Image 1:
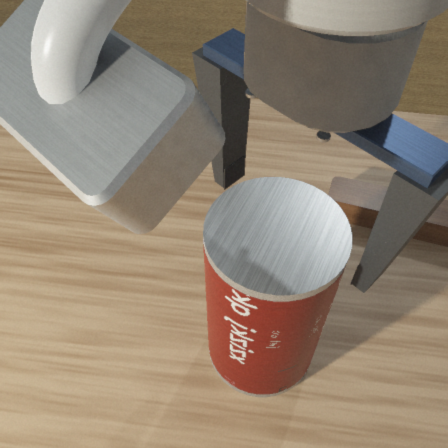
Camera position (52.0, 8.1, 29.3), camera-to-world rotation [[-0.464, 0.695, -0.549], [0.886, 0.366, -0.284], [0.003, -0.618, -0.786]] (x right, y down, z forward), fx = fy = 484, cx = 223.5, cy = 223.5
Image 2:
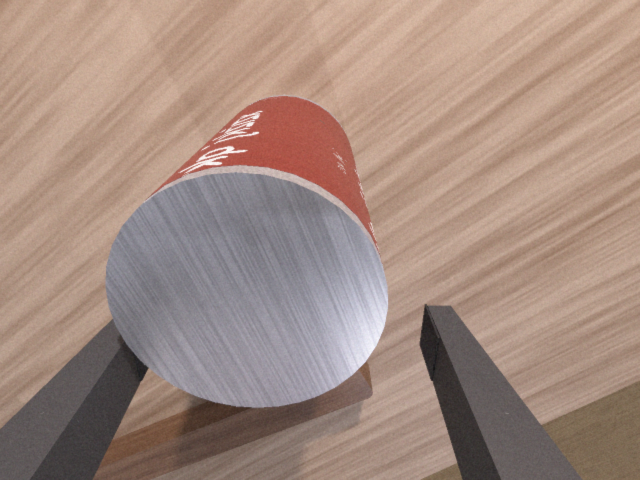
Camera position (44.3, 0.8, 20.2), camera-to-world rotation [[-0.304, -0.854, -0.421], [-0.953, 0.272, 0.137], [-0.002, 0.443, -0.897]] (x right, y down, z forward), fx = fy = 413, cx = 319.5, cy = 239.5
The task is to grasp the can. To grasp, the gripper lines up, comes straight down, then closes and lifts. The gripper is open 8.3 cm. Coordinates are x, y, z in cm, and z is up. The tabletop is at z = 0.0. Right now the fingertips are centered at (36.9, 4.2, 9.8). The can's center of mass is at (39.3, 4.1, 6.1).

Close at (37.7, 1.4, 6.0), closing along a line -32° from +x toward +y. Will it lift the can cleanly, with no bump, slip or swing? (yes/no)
no
